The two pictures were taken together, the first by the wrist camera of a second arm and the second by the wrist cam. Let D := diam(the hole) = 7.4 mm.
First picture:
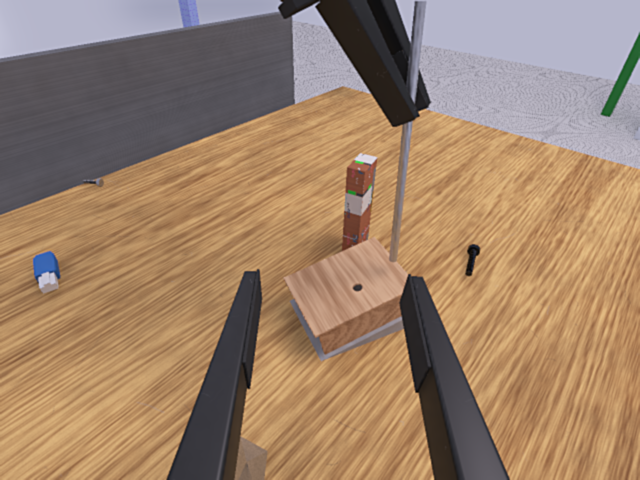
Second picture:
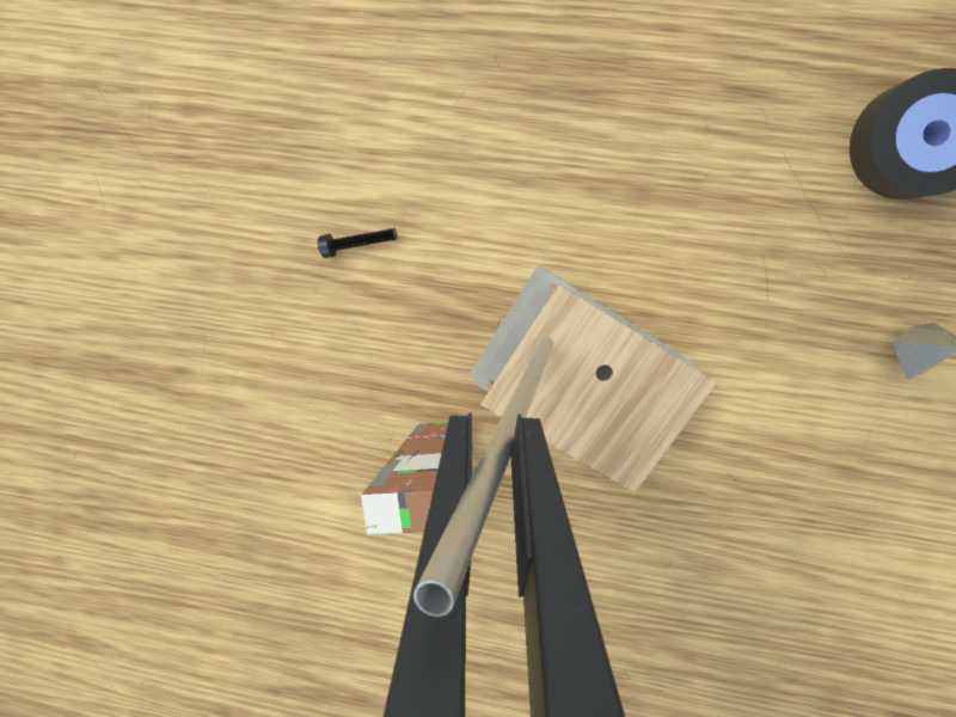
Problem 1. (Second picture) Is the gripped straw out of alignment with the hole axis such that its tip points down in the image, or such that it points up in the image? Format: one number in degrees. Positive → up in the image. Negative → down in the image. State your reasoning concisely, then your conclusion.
Tip at (546, 344)
50 mm back along its center line: (530, 380)
If it were straight, that would be at (568, 382)
The difference has a component of 1.3 px up in the image
At about 3.02 px/mm, that's 1.3 / 3.02 = 0.4 mm
Its tail end leans asin(0.4 / 50) = 0° that way
Final answer: 0
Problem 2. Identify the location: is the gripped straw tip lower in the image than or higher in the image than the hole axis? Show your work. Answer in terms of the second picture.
Tip at (546, 344), hole at (604, 373)
Gap along the axis ≈ 10.4 mm
Pushed straight in, it lands at (542, 338)
Its miss has a component of 35.5 px up in the image
Scale that way ≈ 2.31 px/mm
Offset = 35.5 / 2.31 = 15.4 mm
Final answer: higher
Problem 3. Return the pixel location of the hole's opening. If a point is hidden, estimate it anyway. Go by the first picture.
(357, 287)
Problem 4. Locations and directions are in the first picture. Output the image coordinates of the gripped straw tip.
(392, 259)
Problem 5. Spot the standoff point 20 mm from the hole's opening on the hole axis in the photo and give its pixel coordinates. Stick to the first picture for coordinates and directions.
(354, 269)
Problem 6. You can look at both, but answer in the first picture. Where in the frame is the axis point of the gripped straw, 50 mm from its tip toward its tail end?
(399, 197)
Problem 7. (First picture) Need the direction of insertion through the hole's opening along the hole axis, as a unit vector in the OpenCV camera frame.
[0.16, 0.72, 0.68]
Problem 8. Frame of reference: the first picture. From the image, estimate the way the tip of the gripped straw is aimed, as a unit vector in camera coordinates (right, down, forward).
[0.01, 0.84, 0.54]
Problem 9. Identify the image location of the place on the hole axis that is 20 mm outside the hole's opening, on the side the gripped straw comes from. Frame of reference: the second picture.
(616, 388)
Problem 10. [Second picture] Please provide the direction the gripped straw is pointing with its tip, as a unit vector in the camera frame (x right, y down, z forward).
[0.22, -0.26, 0.94]
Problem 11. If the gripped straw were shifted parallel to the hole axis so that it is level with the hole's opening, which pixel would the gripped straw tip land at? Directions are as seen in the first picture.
(393, 269)
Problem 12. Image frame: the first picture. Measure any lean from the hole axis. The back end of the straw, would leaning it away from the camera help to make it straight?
No
